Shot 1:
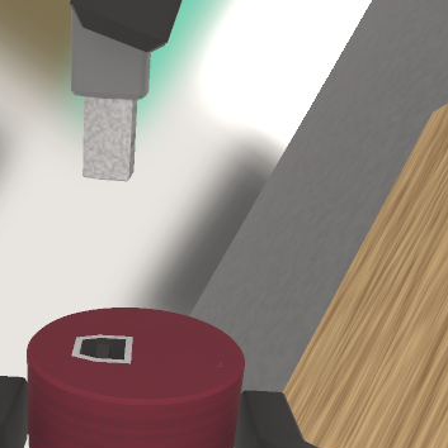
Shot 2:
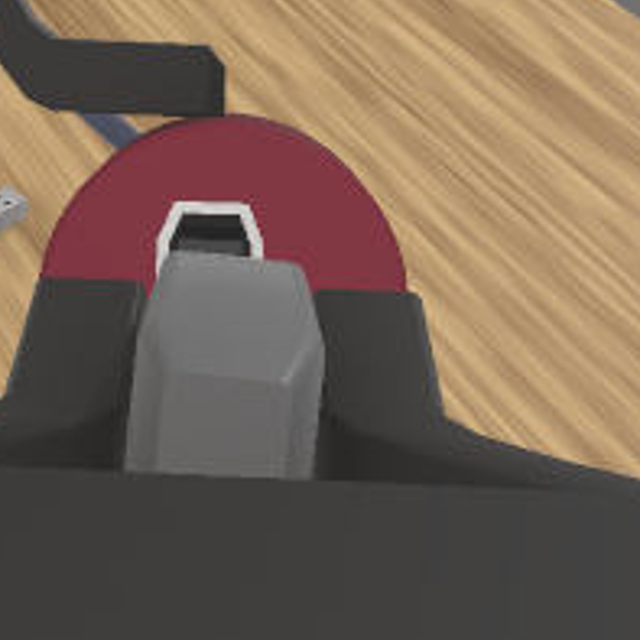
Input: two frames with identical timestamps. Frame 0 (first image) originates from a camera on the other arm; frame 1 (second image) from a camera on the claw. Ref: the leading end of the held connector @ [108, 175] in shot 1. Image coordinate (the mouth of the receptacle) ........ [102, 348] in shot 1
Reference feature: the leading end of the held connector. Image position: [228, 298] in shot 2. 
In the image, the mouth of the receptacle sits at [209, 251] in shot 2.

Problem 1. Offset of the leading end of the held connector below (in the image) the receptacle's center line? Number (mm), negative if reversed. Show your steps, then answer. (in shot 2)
Leading end at [228, 298], receptacle at [209, 251]
Gap along the axis ≈ 29.3 mm
Pushed straight in, it lands at [230, 250]
Its miss has a component of 1.3 px up in the image
Scale that way ≈ 9.77 px/mm
Offset = 1.3 / 9.77 = 0.1 mm
So: -0.1

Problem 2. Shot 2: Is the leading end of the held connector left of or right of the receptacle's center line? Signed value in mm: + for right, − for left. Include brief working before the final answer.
Leading end at [228, 298], receptacle at [209, 251]
Gap along the axis ≈ 29.3 mm
Pushed straight in, it lands at [230, 250]
Its miss has a component of 20.7 px right
Scale that way ≈ 9.84 px/mm
Offset = 20.7 / 9.84 = 2.1 mm
So: +2.1
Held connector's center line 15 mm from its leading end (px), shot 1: [111, 74]
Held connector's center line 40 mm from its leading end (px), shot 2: [224, 412]
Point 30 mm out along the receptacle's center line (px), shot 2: [203, 301]
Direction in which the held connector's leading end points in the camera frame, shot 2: [0.02, -0.07, 1.00]
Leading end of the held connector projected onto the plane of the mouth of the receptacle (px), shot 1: [102, 342]

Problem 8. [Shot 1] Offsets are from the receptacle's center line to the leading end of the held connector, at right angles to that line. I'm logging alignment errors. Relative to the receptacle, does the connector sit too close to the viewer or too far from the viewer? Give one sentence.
It sits too far from the viewer.

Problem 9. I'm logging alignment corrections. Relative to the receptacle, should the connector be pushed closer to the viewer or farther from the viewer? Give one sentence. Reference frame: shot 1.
It should be pushed closer to the viewer.
